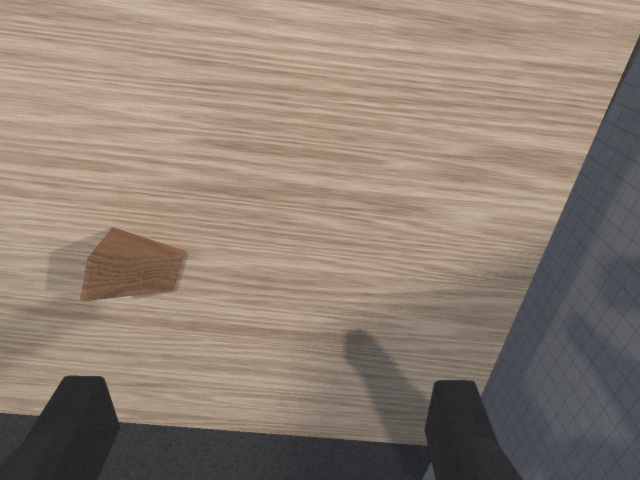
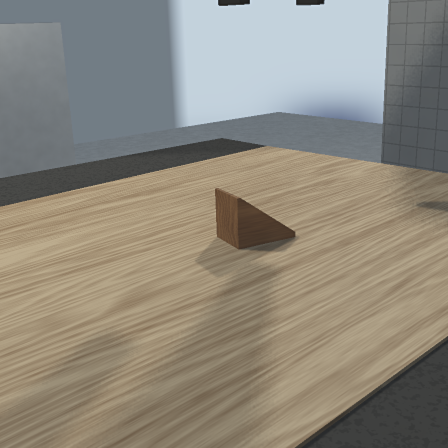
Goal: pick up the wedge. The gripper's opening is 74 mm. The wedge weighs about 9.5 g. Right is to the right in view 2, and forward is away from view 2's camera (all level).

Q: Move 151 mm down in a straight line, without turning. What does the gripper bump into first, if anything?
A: The table
